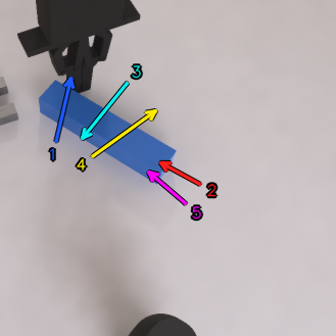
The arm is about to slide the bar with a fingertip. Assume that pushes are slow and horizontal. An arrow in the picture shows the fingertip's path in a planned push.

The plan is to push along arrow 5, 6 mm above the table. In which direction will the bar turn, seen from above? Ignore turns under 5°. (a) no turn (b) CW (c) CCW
a
